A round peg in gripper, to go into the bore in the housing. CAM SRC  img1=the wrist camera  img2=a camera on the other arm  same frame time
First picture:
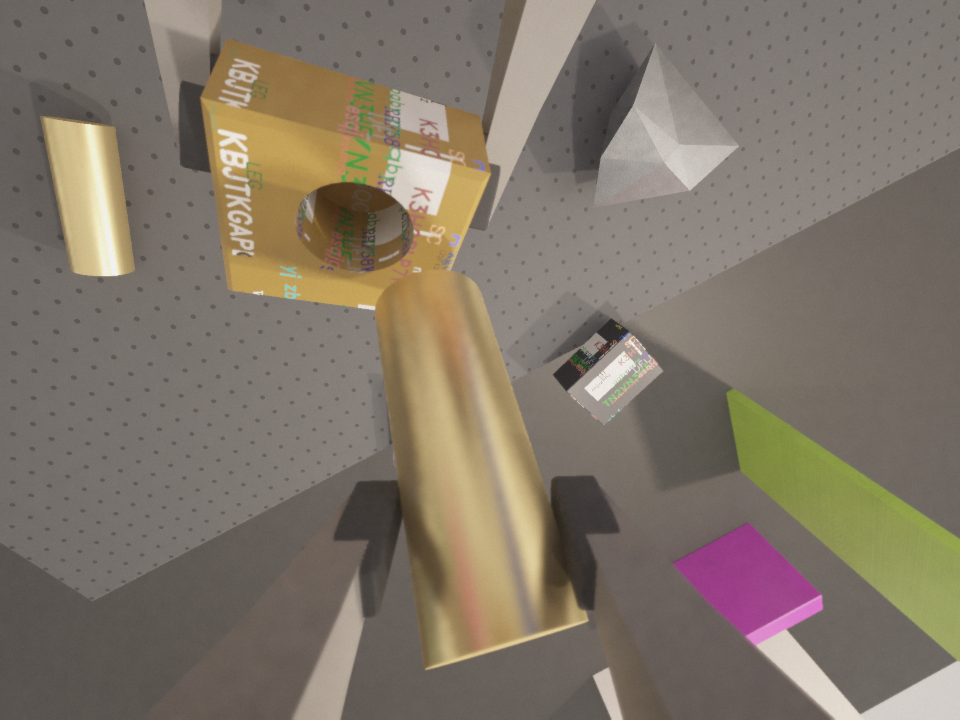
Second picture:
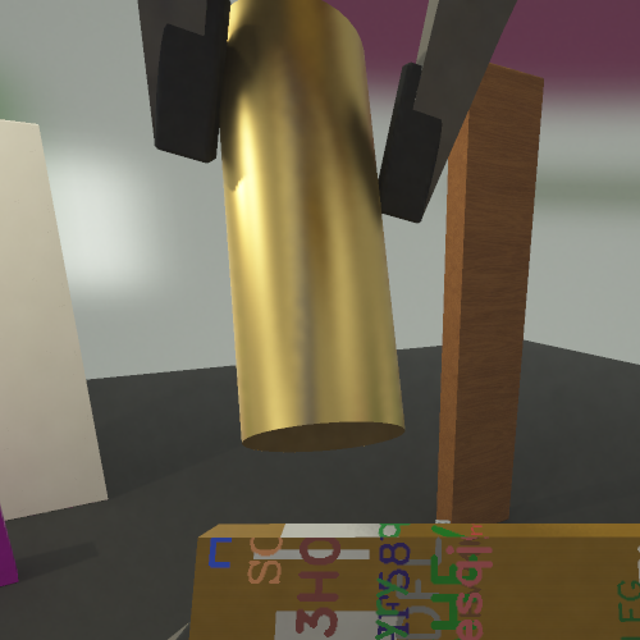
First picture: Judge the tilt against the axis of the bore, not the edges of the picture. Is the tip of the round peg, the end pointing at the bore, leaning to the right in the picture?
No
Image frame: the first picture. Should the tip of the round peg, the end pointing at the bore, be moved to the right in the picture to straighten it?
Yes
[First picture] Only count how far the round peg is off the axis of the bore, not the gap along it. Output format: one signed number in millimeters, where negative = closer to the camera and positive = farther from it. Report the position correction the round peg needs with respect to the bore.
-9.4
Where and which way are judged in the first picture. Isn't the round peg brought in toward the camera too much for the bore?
No
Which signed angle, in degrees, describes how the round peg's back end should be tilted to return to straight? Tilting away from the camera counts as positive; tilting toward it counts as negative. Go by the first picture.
+3°
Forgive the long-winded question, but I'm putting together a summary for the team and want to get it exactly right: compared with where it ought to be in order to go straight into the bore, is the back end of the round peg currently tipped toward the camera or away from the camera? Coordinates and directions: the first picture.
Toward
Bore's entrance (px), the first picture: (356, 231)
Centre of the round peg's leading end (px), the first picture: (429, 309)
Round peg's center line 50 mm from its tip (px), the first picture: (474, 503)
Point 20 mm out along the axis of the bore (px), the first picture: (352, 292)
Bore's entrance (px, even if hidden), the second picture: (437, 534)
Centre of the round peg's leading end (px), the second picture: (326, 438)
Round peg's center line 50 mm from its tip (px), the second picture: (302, 171)
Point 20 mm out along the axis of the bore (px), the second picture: (438, 410)
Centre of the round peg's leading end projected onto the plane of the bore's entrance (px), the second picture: (321, 536)
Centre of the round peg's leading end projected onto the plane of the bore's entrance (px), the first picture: (426, 261)
